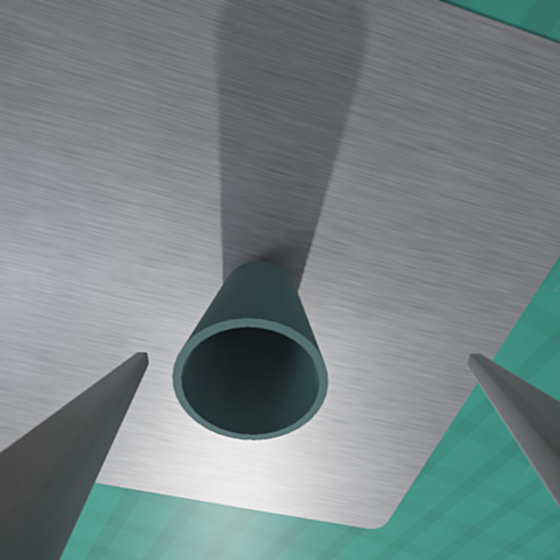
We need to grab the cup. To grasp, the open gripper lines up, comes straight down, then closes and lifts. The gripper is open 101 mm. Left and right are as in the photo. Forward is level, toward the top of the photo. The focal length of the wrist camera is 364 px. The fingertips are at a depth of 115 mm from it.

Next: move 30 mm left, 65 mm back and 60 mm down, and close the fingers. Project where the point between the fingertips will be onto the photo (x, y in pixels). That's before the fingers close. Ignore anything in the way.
(241, 386)

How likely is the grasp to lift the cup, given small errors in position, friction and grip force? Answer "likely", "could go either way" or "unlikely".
unlikely

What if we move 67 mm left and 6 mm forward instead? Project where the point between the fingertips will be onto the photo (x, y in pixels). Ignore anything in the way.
(92, 344)

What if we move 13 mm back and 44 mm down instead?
(300, 319)

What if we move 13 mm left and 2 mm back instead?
(267, 364)

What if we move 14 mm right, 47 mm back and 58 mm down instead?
(324, 361)
